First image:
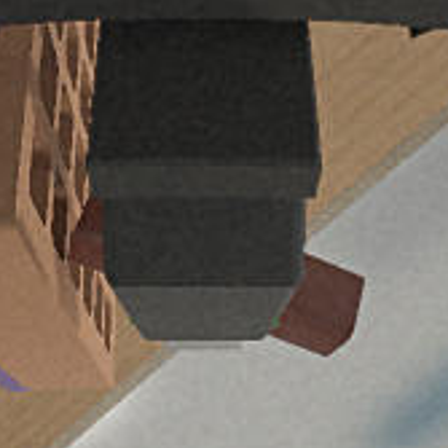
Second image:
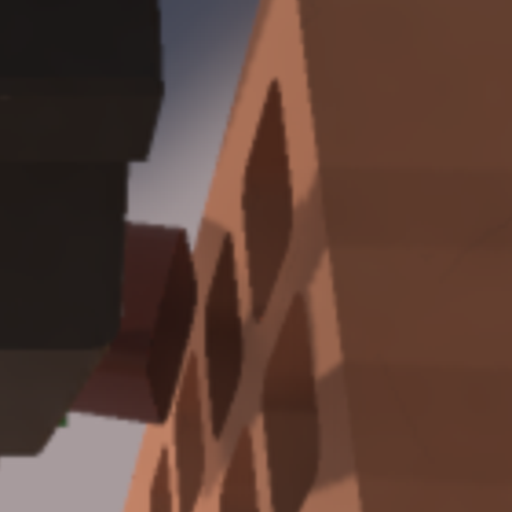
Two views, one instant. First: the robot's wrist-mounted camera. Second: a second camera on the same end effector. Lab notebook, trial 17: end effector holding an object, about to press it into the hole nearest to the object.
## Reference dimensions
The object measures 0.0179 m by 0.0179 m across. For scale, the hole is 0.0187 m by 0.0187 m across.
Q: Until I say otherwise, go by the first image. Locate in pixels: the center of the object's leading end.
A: [82, 216]
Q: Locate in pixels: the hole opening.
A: [60, 216]
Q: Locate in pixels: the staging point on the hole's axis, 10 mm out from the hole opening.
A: [102, 215]
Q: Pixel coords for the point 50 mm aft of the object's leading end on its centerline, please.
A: [280, 291]
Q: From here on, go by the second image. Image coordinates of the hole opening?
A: [222, 338]
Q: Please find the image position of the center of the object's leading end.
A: [174, 329]
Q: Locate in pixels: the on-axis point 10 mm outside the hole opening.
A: [132, 338]
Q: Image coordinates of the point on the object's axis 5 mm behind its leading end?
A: [130, 323]
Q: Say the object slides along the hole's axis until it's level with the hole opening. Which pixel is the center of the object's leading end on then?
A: [223, 329]
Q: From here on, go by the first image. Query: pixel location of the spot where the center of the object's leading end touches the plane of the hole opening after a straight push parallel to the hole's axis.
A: [59, 217]
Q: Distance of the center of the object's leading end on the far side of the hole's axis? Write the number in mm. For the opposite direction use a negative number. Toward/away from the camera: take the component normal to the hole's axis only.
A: -1
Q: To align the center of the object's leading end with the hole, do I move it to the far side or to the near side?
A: Far side
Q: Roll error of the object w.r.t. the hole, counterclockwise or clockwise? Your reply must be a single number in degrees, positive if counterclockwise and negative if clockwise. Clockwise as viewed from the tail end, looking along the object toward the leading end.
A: -7
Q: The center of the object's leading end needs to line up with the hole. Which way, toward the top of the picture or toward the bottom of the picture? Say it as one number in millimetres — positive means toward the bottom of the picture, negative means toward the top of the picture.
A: 0
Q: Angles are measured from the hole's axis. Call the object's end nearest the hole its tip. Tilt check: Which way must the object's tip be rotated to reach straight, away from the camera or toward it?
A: The tip must be rotated 6° away from the camera.
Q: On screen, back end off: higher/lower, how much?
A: Lower, 21°
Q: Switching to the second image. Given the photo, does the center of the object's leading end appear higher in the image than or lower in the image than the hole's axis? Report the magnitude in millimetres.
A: Higher, 1 mm
